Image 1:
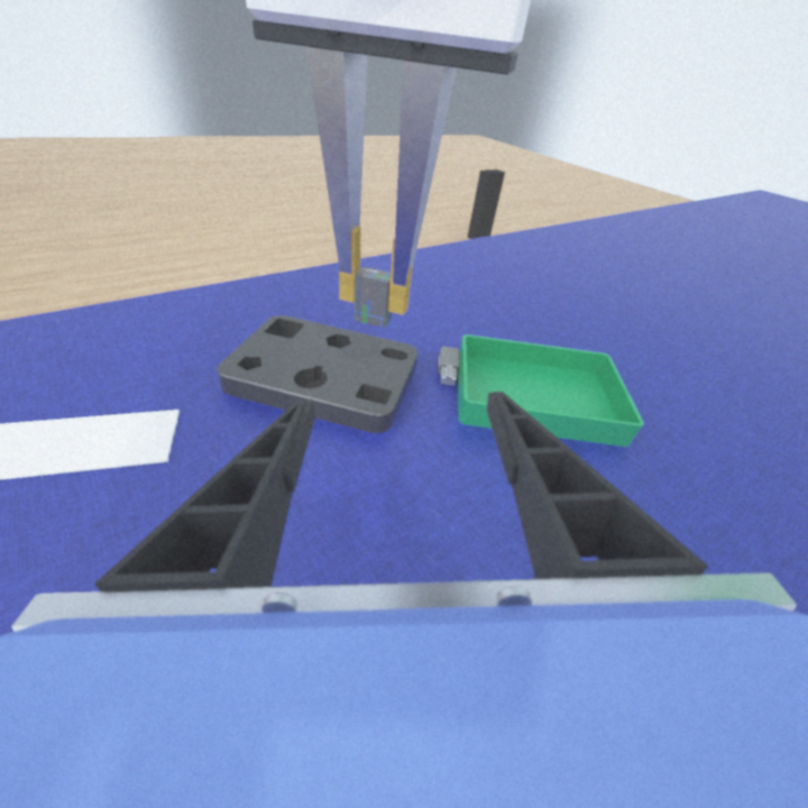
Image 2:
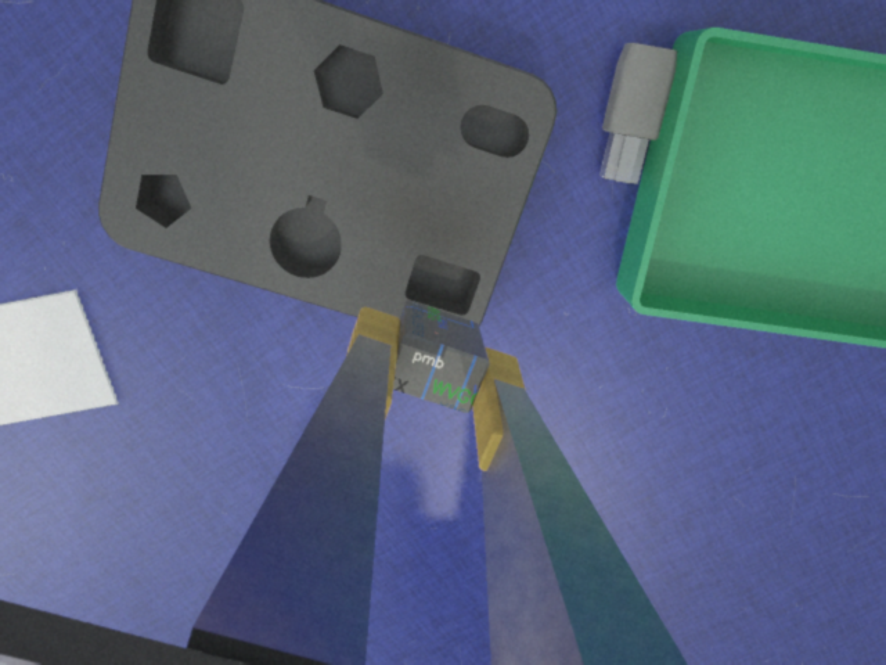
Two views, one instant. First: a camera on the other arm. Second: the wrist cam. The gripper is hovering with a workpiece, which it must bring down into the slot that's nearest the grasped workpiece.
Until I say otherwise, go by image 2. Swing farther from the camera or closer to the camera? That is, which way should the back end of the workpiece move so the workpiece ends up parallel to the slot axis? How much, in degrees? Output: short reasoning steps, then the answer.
If it were straight, the workpiece would be seen about 20° from end-on
It's seen about 18° from end-on
Its back end leans 20 - 18 = 2° closer to the camera, so its leading end points farther from the camera
=> Farther, 2°
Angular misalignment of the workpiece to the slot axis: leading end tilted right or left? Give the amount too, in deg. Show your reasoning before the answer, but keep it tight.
Leading end at (434, 334)
20 mm back along its center line: (436, 360)
If it were straight, that would be at (435, 363)
The difference has a component of 1.0 px right
At about 4.21 px/mm, that's 1.0 / 4.21 = 0.2 mm
Its back end leans asin(0.2 / 20) = 1° that way, so its leading end points left
=> Left, 1°
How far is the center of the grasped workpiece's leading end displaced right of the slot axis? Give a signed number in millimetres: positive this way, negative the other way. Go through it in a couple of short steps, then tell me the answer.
Leading end at (434, 334), slot at (442, 285)
Gap along the axis ≈ 57.4 mm
Pushed straight in, it lands at (432, 276)
Its miss has a component of 9.3 px left
Scale that way ≈ 2.94 px/mm
Offset = 9.3 / 2.94 = 3.2 mm
=> -3.2
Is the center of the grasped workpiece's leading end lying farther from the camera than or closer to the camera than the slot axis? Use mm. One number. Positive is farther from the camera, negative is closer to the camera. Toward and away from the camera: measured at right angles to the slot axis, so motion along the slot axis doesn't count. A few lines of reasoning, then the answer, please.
Image 2: leading end at (434, 334), slot at (442, 285)
Image 1: leading end at (372, 320), slot at (373, 393)
Let g be the gap along the axis, d the offset away from image 2's camera, and s the offset to the right in image 2
s ≈ -3.2 mm
In image 2 it looks 12.7 mm out along the axis: 0.28 g + 0.96 d + 0.02 s = 12.7
In image 1 it looks 45.8 mm out along the axis: 0.76 g - 0.64 d + 0.06 s = 45.8
Solving: g = 57.6 mm, d = -3.5 mm
=> -3.5
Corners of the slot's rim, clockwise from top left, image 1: (362, 383), (392, 390), (386, 405), (354, 397)
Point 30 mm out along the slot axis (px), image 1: (375, 359)
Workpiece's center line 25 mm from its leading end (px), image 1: (375, 281)
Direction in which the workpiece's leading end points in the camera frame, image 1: [-0.10, 0.77, 0.63]
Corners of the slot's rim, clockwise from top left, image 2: (417, 253), (482, 273), (466, 317), (402, 297)
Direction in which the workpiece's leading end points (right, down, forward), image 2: [-0.02, -0.30, 0.95]
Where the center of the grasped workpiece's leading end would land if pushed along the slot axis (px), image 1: (369, 390)
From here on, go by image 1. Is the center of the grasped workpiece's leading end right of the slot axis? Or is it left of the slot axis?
Left
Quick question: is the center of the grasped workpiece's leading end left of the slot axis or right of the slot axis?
Left
